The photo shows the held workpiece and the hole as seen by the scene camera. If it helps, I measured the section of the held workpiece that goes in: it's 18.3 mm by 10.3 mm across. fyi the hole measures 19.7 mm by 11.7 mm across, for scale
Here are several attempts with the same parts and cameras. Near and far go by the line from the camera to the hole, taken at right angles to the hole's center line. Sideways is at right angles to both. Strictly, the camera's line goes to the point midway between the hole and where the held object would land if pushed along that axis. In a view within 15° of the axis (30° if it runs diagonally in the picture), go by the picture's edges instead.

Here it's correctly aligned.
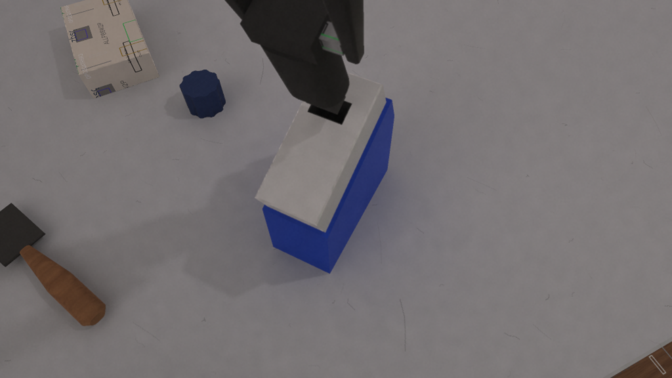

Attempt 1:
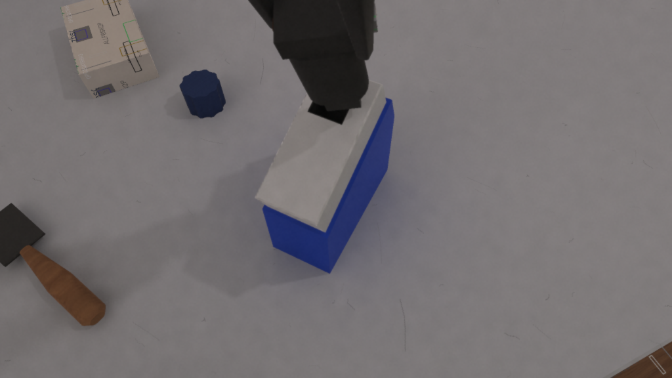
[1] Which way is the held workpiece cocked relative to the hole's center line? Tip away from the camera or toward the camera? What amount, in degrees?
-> Away, 0.1 deg

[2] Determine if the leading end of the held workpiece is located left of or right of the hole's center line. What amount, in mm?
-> Right, 8.5 mm

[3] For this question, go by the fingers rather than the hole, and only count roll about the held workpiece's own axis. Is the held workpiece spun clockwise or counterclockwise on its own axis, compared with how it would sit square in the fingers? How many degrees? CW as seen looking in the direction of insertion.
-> Counterclockwise, 26.9 deg

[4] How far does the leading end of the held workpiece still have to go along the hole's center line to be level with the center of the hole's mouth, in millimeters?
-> 4.3 mm

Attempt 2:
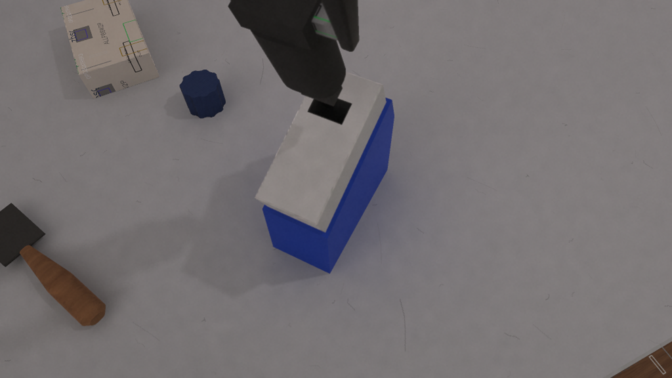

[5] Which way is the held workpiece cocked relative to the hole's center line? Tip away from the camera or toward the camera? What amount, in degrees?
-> Toward, 0.2 deg

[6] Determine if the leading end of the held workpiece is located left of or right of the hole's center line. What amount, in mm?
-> 0.0 mm

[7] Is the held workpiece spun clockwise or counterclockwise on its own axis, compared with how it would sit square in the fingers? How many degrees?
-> Counterclockwise, 2.0 deg

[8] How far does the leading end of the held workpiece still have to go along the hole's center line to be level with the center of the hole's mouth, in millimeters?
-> 19.9 mm

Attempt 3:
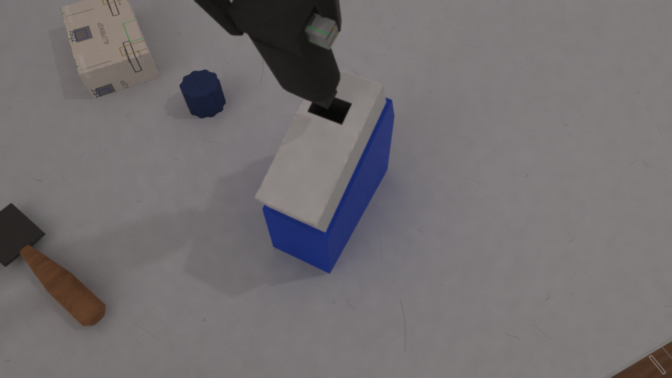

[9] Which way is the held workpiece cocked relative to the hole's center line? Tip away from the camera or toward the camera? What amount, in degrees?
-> 0.0 deg

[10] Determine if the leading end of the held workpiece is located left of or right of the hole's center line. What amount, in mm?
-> Left, 2.6 mm

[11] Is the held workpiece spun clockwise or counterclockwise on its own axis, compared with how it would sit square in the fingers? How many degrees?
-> Clockwise, 23.4 deg

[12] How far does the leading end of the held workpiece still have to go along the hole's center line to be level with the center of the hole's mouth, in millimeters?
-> 13.5 mm

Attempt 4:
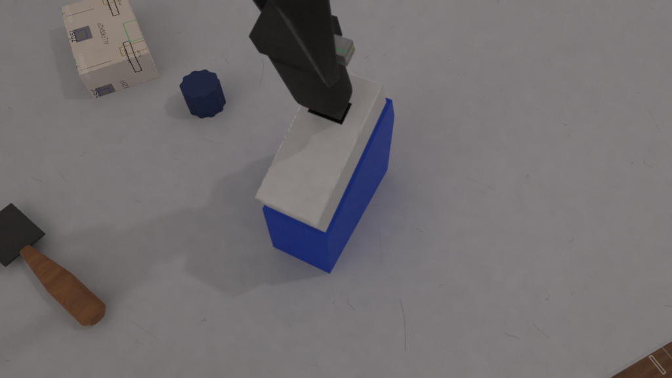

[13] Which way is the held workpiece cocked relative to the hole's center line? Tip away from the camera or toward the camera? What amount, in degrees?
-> 0.0 deg

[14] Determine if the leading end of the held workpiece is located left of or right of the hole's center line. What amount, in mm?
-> Right, 0.2 mm

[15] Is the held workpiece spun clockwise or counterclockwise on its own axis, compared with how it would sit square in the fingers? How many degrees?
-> Counterclockwise, 26.4 deg

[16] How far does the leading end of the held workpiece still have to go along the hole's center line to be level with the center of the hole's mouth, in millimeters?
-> 0.2 mm

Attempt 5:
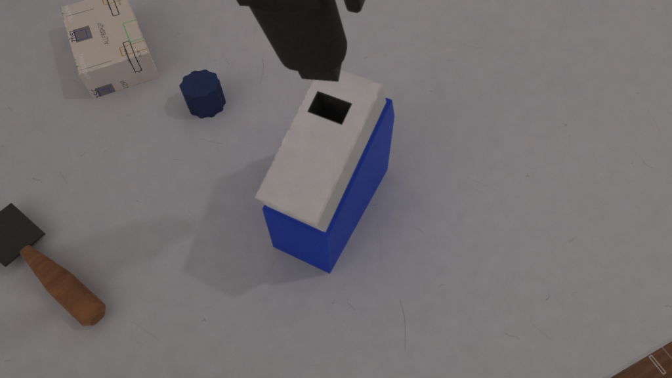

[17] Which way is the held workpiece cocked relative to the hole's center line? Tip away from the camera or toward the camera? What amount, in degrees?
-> 0.0 deg

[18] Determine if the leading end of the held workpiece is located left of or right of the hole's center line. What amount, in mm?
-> Right, 4.2 mm

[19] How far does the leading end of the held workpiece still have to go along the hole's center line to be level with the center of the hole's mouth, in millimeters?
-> 30.5 mm

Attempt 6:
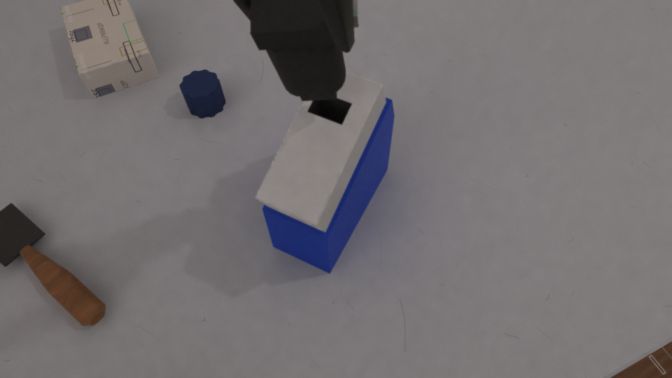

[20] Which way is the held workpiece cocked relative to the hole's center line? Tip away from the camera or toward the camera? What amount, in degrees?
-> Away, 4.3 deg

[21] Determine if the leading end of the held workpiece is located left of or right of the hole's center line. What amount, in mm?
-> Left, 1.1 mm

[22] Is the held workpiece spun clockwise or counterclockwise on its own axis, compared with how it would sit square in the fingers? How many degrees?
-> Counterclockwise, 25.8 deg

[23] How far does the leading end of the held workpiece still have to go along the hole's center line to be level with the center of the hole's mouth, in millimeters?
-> 12.2 mm

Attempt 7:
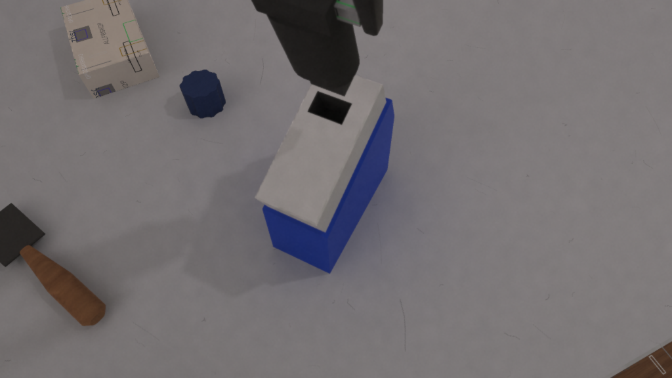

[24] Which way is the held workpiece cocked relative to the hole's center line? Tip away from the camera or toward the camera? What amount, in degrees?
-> Away, 1.3 deg

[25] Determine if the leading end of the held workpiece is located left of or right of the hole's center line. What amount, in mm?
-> Right, 6.6 mm

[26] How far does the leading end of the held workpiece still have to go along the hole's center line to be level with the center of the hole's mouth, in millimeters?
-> 26.0 mm
